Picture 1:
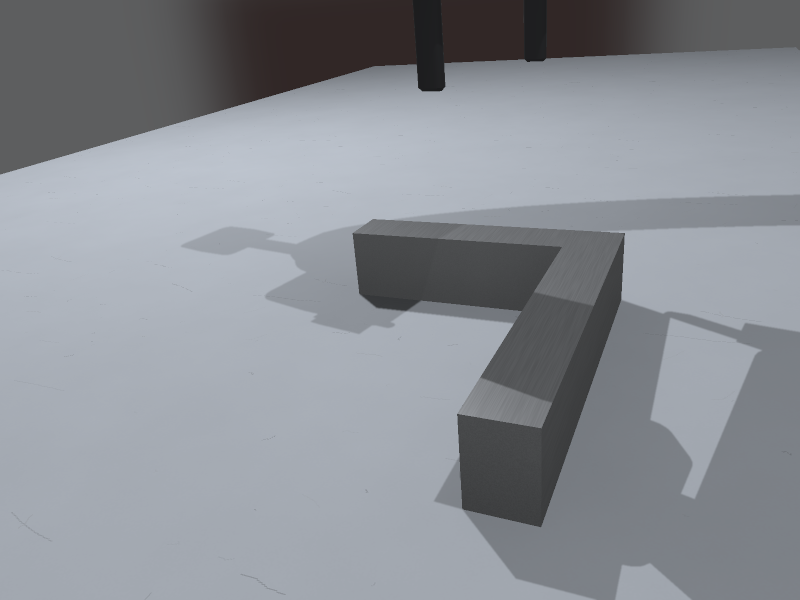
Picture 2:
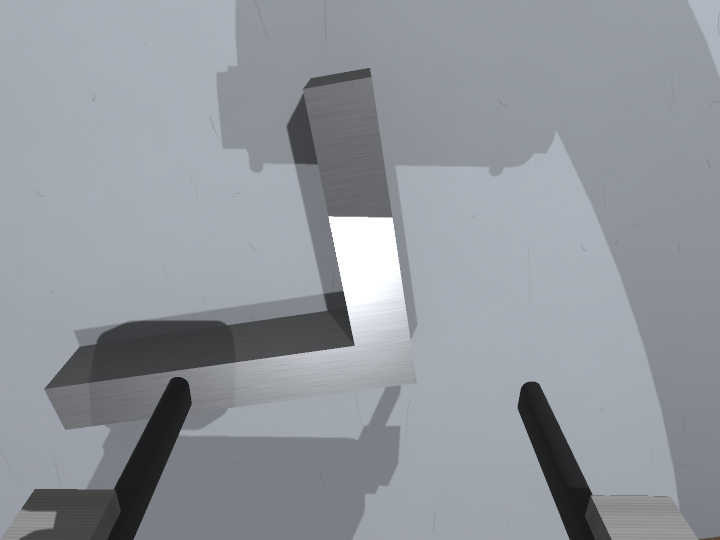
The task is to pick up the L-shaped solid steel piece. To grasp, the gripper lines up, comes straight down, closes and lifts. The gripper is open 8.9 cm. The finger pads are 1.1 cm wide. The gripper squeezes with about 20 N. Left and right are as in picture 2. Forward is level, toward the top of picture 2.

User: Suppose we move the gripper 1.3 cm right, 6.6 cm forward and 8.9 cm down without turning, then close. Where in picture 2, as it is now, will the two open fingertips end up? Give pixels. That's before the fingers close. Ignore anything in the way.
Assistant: [271, 94] and [512, 98]

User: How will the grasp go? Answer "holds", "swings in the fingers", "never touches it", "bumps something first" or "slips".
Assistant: swings in the fingers
